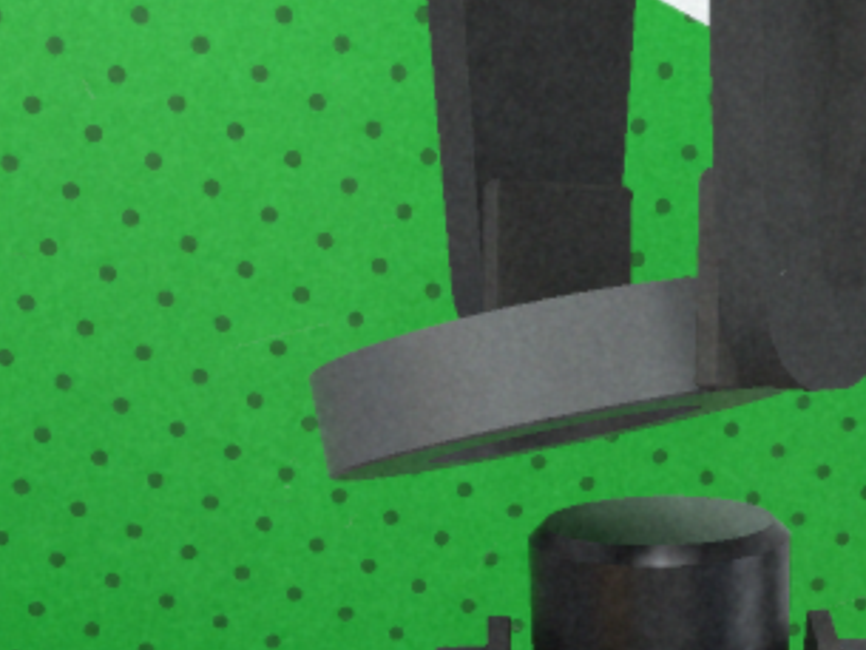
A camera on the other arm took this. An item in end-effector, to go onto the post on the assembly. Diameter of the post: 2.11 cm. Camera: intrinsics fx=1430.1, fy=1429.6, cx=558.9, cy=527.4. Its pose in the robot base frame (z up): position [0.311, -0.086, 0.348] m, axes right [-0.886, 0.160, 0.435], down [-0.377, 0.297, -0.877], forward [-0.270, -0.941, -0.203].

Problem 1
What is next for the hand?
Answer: Swing the item's back end 10° right and 12° toward the camera, pivoting on its leading end. Shift the item 7.3 mm right and 0.8 mm toward the camera. Then push it straight on.
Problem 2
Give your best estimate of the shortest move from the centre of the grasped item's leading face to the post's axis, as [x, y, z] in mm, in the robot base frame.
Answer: [-6.2, 2.2, 3.4]
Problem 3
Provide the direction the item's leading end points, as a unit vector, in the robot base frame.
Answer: [-0.55, 0.31, -0.78]
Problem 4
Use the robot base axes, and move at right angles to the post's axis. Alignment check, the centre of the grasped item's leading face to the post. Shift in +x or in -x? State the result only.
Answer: -x
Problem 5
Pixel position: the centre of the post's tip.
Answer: (657, 518)
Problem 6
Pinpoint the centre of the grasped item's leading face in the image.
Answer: (564, 434)
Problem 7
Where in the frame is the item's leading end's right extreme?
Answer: (798, 386)
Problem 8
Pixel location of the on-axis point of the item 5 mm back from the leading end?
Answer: (552, 373)
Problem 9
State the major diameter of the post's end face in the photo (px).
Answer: 230 px
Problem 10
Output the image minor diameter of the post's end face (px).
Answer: 50 px
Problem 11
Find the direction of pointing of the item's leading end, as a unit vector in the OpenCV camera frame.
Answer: [0.20, 0.98, 0.01]
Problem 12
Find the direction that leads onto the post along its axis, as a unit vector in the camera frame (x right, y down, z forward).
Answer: [0.03, 0.98, 0.22]
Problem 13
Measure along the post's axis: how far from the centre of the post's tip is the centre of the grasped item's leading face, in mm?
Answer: 6.9 mm
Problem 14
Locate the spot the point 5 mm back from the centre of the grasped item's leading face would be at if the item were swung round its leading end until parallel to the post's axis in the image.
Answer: (562, 372)
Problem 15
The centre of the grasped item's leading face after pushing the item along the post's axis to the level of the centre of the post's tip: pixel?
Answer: (567, 518)
